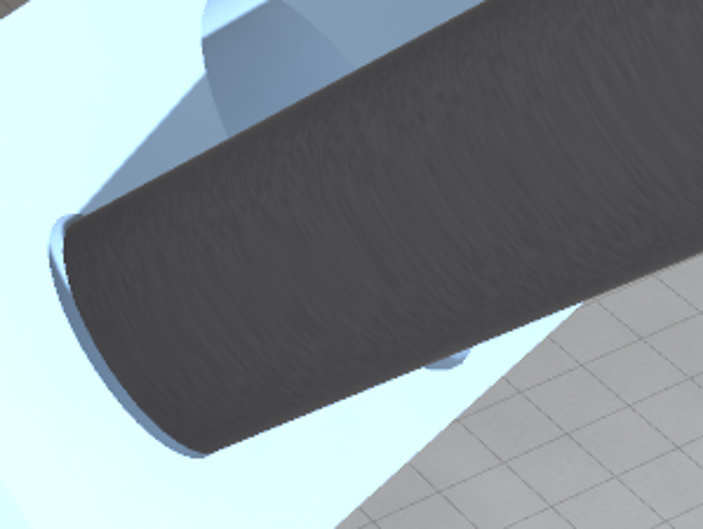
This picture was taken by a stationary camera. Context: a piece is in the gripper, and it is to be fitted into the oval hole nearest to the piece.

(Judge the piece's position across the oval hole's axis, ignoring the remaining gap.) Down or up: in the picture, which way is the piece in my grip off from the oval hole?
down
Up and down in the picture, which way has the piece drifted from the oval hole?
Down
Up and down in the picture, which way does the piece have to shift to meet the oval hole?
Up
